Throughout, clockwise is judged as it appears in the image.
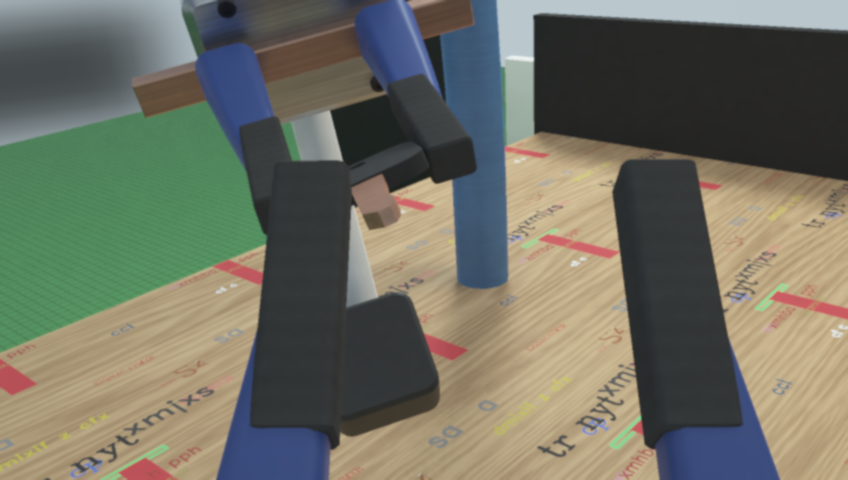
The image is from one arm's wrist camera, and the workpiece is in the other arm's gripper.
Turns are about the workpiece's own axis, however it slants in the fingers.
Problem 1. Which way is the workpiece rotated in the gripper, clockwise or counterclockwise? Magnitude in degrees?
Counterclockwise, 8 deg
